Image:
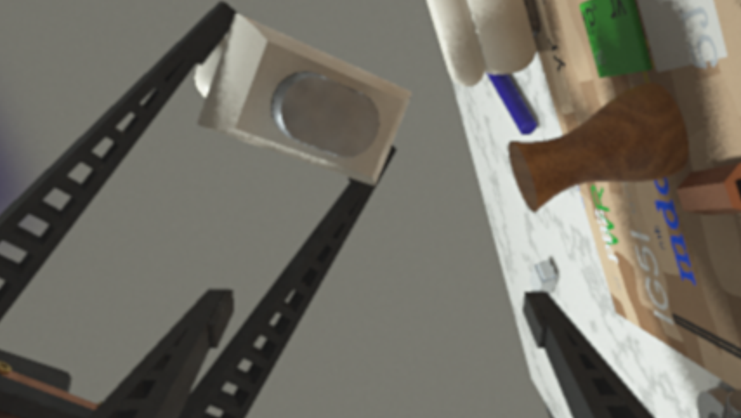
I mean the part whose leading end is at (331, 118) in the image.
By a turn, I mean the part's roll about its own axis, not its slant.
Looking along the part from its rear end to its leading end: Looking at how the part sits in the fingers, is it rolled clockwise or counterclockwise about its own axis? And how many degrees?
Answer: 17° clockwise
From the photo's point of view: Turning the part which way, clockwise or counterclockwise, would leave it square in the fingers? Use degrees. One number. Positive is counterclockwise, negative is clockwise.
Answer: -17
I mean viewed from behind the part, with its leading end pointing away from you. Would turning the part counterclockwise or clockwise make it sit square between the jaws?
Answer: Counterclockwise
